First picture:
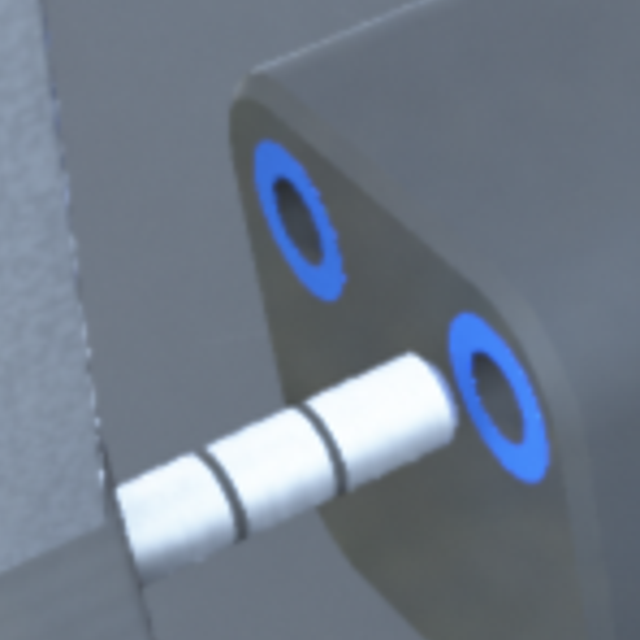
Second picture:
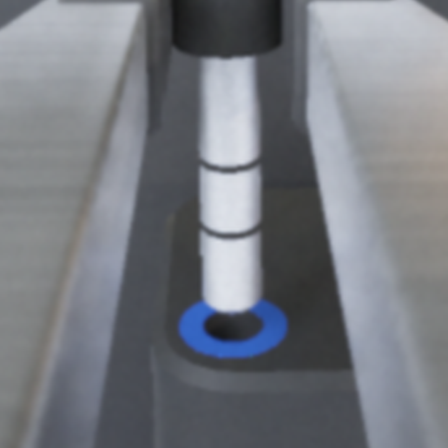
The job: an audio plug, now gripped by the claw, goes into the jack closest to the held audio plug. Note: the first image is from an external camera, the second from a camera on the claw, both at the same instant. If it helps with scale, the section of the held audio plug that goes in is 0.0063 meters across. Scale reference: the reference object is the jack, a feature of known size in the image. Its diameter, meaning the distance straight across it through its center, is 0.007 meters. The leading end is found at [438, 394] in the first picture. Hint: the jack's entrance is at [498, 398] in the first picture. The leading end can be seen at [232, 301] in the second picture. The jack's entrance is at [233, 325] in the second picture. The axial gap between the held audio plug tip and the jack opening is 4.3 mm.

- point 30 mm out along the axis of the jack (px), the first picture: [105, 581]
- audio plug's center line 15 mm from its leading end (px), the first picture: [243, 485]
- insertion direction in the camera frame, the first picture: [0.80, -0.45, 0.39]
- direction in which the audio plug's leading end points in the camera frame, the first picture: [0.80, -0.46, 0.40]
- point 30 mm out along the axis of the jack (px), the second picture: [229, 71]
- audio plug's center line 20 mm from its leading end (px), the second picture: [229, 130]
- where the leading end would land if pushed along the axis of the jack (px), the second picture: [233, 337]
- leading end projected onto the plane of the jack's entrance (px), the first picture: [493, 368]

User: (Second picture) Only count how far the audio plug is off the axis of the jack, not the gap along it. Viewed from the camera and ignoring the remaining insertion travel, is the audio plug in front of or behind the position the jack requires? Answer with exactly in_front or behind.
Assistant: in_front

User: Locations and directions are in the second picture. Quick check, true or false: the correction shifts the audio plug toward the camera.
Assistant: False

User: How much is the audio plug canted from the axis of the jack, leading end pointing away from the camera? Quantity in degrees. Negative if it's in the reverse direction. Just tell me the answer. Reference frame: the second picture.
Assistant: 0
